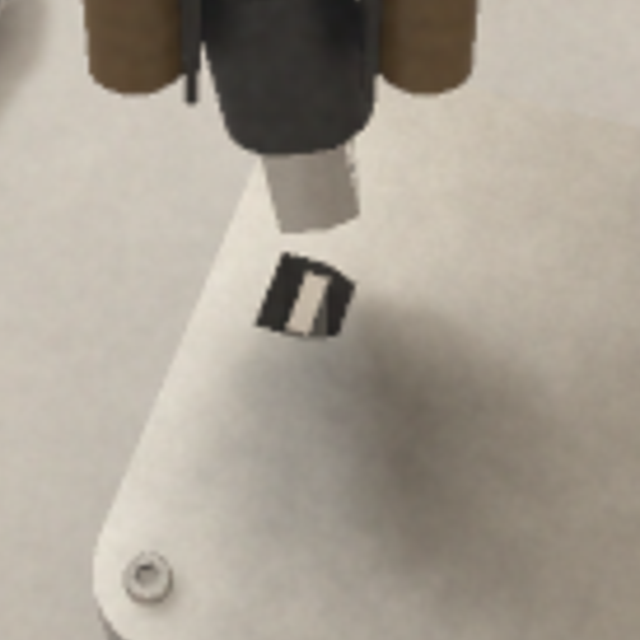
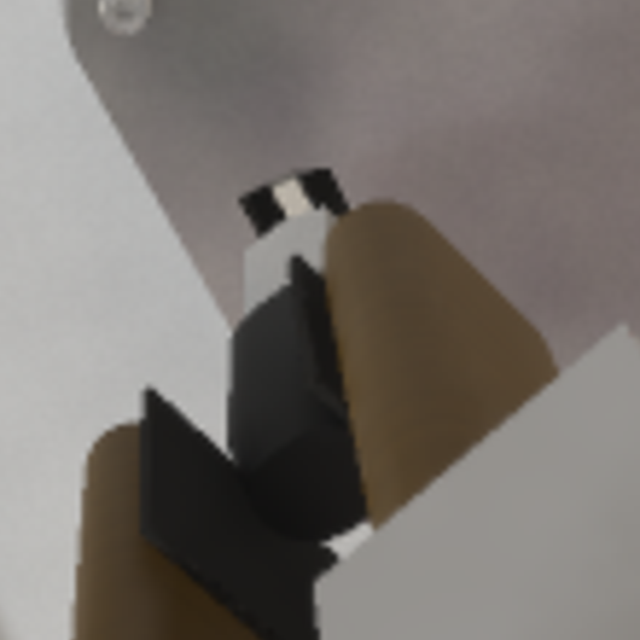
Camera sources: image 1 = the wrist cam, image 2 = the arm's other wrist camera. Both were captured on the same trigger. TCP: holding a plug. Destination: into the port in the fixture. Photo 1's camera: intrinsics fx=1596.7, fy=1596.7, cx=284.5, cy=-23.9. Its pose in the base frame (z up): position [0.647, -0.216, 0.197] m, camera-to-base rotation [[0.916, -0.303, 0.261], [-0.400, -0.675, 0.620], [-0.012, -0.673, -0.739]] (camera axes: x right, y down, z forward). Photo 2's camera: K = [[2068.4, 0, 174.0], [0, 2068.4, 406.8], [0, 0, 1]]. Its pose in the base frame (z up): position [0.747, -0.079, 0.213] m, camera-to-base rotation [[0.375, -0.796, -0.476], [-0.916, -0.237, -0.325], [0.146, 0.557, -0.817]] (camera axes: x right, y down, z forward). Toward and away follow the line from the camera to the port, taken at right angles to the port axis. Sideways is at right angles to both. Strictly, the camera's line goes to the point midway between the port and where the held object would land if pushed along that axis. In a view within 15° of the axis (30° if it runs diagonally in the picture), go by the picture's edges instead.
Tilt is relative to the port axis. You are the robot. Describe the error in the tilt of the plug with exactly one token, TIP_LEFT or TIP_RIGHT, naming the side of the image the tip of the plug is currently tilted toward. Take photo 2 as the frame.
TIP_RIGHT
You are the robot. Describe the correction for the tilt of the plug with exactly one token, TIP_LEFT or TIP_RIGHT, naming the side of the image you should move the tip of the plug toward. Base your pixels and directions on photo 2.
TIP_LEFT
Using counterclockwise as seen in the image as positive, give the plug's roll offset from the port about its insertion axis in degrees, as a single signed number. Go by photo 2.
18
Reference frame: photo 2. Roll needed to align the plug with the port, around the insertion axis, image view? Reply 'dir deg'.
cw 18
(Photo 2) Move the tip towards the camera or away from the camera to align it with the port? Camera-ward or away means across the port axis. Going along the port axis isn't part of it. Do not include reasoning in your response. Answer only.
Away
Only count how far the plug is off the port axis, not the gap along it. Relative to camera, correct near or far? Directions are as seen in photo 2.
Far
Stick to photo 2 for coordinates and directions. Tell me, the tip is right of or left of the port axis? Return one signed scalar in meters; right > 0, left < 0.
0.000
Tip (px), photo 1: (320,198)
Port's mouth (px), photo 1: (307,298)
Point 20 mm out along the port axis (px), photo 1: (307,178)
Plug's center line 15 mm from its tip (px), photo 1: (294,86)
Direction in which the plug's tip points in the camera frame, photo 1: [0.16, 0.73, 0.66]
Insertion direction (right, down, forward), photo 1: [0.01, 0.67, 0.74]
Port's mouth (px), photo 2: (300,216)
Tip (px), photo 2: (313,254)
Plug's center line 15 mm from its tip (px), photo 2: (317,363)
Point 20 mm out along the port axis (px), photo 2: (351,342)
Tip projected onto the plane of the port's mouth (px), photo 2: (284,183)
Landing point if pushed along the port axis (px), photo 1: (319,268)
